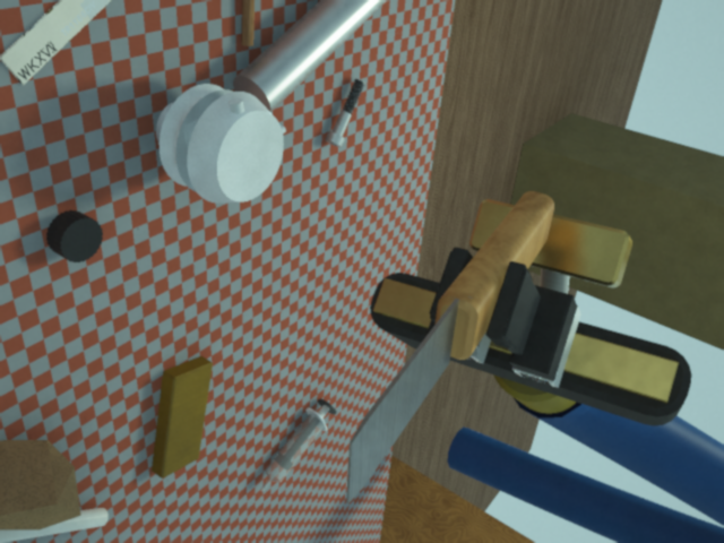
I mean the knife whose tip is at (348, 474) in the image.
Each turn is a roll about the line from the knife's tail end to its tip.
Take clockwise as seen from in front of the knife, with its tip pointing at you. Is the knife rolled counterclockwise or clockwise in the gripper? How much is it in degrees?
4 deg clockwise
